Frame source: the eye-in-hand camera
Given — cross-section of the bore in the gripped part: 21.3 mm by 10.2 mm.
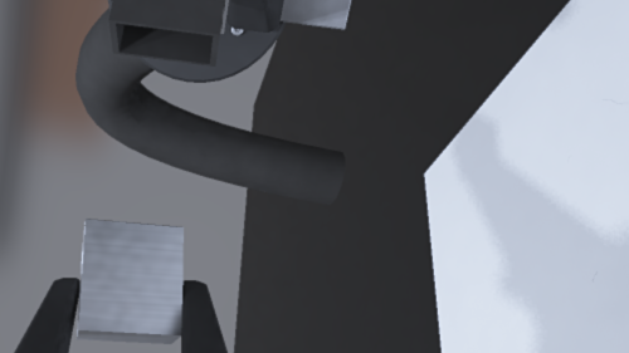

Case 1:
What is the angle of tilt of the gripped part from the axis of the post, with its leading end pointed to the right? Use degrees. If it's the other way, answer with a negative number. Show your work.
Leading end at (131, 231)
20 mm back along its center line: (128, 305)
If it were straight, that would be at (119, 304)
The difference has a component of 9.3 px to the right
At about 3.93 px/mm, that's 9.3 / 3.93 = 2.4 mm
Its back end leans asin(2.4 / 20) = 7° that way, so its leading end points to the left
Answer: -7
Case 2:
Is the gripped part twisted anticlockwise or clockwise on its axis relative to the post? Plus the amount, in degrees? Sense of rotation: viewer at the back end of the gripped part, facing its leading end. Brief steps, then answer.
Across its leading end, its midline runs from (84, 227) to (178, 235)
Matched to the post, that would run from (84, 230) to (179, 232)
So it's rolled about 10° clockwise
Answer: 10 deg clockwise
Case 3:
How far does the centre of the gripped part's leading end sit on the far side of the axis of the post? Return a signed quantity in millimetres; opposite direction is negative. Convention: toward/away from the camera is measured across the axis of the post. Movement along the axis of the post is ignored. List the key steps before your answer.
Leading end at (131, 231), post at (164, 44)
Gap along the axis ≈ 21.7 mm
Pushed straight on, it lands at (144, 158)
Its miss has a component of 112.0 px further from the camera
Scale that way ≈ 2.27 px/mm
Offset = 112.0 / 2.27 = 49.3 mm
Answer: 49.3
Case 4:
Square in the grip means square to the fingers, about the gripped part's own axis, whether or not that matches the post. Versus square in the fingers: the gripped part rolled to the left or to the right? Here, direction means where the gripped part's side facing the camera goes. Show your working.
Across its leading end, its midline runs from (84, 227) to (178, 235)
Square in the fingers, that would run from (84, 230) to (179, 232)
So it's rolled about 10° to the right
Answer: right
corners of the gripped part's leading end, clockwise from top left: (85, 218), (183, 226), (173, 243), (83, 236)
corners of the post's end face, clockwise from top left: (108, 20), (220, 34), (215, 66), (113, 53)
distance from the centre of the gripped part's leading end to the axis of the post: 49.3 mm
